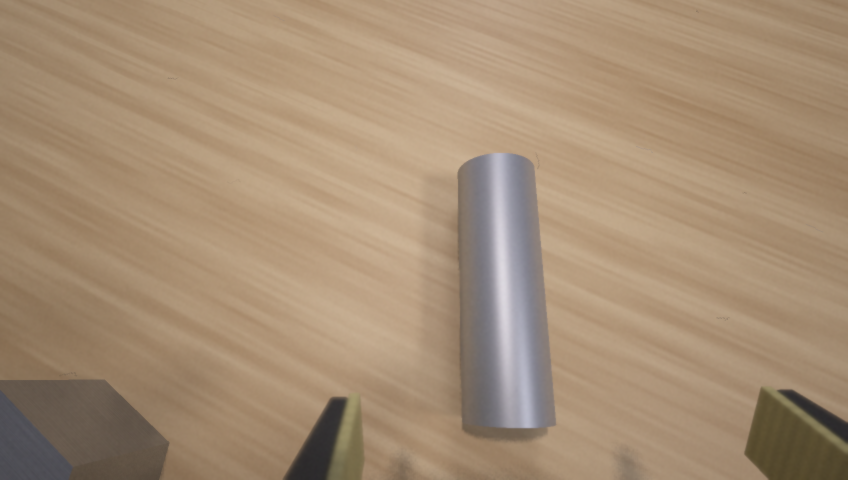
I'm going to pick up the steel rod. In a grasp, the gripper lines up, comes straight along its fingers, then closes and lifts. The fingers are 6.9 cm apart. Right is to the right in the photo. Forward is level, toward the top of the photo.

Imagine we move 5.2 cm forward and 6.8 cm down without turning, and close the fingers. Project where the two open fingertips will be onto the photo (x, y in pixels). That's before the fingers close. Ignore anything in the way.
(396, 255) and (579, 252)

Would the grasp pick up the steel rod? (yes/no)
yes

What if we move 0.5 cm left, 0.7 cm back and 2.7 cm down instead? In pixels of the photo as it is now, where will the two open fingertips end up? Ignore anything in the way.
(357, 446) and (652, 441)

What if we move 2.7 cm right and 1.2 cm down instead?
(505, 420) and (842, 414)

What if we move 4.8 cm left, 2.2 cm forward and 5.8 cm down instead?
(246, 334) and (455, 330)
